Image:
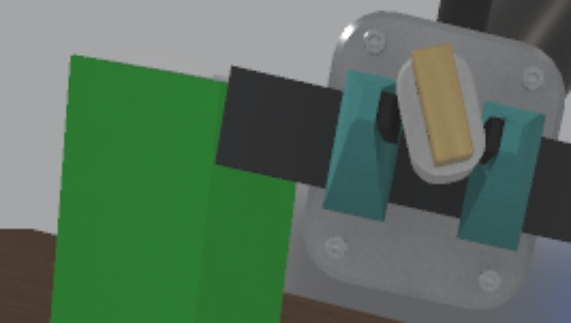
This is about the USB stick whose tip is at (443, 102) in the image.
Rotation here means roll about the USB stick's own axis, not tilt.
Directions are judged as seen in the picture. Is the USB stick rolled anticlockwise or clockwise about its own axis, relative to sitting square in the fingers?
Anticlockwise
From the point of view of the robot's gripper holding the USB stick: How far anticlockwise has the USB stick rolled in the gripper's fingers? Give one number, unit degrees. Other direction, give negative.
-25
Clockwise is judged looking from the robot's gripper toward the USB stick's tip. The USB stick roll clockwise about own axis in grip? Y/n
Yes
